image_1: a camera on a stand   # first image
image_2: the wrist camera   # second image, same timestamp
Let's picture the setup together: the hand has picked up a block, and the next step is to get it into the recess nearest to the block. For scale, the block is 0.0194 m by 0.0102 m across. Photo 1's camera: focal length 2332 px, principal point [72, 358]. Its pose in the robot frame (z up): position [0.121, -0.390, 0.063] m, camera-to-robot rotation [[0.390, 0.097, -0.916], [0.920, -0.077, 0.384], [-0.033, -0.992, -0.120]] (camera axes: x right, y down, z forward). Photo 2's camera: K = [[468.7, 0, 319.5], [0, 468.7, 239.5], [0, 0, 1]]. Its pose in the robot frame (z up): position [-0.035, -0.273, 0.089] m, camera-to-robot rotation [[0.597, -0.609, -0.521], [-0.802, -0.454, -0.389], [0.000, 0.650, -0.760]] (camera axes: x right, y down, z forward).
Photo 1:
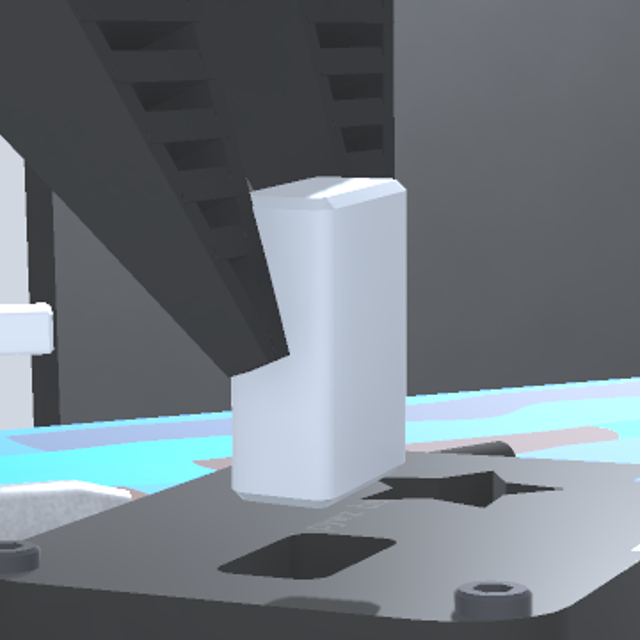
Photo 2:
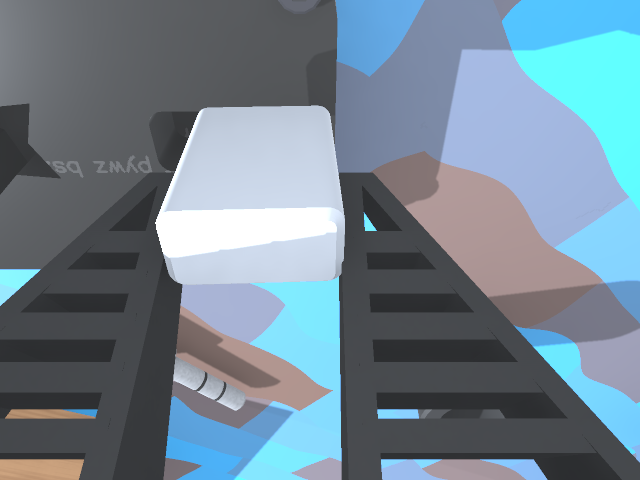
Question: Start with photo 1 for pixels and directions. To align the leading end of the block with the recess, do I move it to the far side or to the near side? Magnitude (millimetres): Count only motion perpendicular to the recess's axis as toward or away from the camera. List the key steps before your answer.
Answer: Photo 1: leading end at [320, 484], recess at [308, 555]
Photo 2: leading end at [266, 136], recess at [213, 143]
Let g be the gap along the axis, d the offset away from photo 1's camera, and s the offset to the right in photo 1
s ≈ 1.3 mm
In photo 1 it looks 6.6 mm out along the axis: 0.98 g + 0.2 d = 6.6
In photo 2 it looks 6.9 mm across the axis (right is positive): -0.65 d - 0.76 s = 6.9
Solving: g = 9.2 mm, d = -12.1 mm
So: Far side, 12.1 mm
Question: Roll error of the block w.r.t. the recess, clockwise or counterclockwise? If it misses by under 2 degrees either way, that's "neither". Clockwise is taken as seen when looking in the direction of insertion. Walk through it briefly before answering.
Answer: Across its leading end, its midline runs from [280, 480] to [361, 488]
Matched to the recess, that would run from [280, 480] to [361, 488]
So it's rolled about 0°
So: neither
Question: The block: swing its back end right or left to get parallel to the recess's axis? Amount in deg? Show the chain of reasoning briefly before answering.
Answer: Leading end at [320, 484]
20 mm back along its center line: [320, 271]
If it were straight, that would be at [316, 270]
The difference has a component of 3.6 px right
At about 10.93 px/mm, that's 3.6 / 10.93 = 0.3 mm
Its back end leans asin(0.3 / 20) = 1° that way, so its leading end points left
So: Left, 1 degree
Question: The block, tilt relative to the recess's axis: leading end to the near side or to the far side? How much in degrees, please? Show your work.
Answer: Leading end at [320, 484]
20 mm back along its center line: [320, 271]
If it were straight, that would be at [316, 270]
The difference has a component of 1.0 px to the near side
At about 0.93 px/mm, that's 1.0 / 0.93 = 1.1 mm
Its back end leans asin(1.1 / 20) = 3° that way, so its leading end points to the far side
So: Far side, 3 degrees
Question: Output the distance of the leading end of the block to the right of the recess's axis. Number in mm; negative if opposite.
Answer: +1.3
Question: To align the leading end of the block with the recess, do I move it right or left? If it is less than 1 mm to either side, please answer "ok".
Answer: Left
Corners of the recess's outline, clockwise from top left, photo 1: [207, 571], [299, 531], [405, 539], [319, 581]
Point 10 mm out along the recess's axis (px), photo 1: [306, 455]
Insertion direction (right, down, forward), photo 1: [0.03, 0.99, 0.12]
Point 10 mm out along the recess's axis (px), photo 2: [202, 174]
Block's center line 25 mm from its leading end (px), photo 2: [255, 237]
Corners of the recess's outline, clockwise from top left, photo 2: [145, 111], [270, 111], [275, 171], [161, 171]
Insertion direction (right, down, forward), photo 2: [0.00, -0.65, 0.76]
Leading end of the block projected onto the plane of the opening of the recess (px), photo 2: [270, 109]
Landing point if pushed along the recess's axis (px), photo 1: [322, 581]
